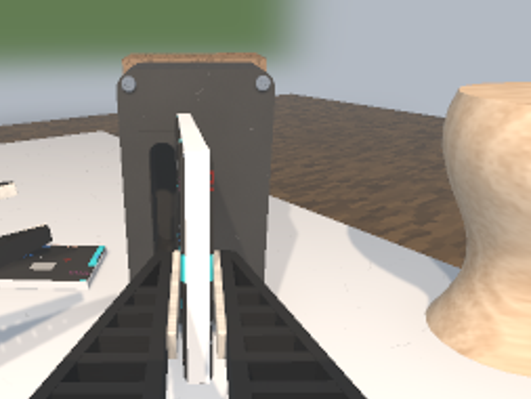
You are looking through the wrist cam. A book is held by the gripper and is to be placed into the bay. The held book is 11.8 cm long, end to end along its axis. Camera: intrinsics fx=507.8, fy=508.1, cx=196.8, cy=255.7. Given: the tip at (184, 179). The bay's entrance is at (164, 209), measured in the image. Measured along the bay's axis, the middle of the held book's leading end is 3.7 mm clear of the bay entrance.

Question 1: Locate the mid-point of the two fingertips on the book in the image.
(196, 262)
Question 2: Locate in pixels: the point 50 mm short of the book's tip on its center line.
(188, 206)
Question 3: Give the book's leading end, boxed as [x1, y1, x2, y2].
[177, 115, 191, 239]
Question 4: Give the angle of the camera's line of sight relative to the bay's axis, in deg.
20°
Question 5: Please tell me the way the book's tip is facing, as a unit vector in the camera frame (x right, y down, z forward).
[-0.05, -0.33, 0.94]
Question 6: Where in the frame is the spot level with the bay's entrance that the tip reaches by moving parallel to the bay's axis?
(184, 177)
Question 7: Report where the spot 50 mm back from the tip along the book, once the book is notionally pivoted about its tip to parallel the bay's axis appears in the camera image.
(184, 220)
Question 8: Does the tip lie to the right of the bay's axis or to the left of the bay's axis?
right
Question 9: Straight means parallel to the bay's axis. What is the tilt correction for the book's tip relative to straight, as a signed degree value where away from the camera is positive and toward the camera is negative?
-6°
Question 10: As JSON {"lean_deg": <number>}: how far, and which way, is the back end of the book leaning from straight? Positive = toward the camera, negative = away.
{"lean_deg": 6}
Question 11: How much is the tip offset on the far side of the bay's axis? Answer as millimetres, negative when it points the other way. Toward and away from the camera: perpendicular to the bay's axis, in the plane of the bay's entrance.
-16
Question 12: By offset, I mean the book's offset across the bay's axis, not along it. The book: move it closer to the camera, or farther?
Farther
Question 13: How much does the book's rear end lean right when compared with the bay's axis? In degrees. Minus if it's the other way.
1
